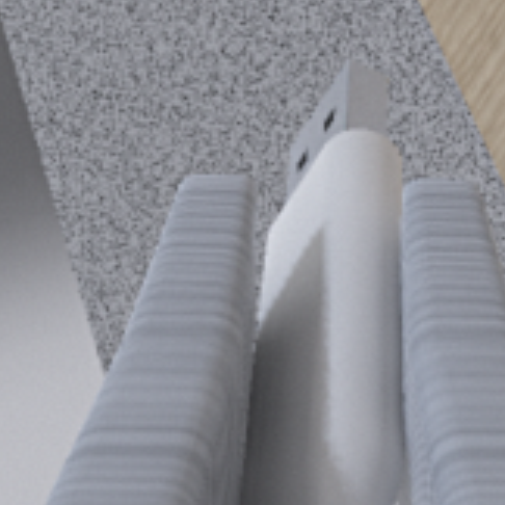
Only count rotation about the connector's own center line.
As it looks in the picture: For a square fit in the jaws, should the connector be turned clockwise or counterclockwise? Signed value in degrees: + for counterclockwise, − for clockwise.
27
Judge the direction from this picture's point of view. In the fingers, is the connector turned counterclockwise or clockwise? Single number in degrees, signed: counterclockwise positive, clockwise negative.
-27
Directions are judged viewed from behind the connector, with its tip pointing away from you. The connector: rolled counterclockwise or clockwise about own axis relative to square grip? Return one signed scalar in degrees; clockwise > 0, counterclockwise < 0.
27
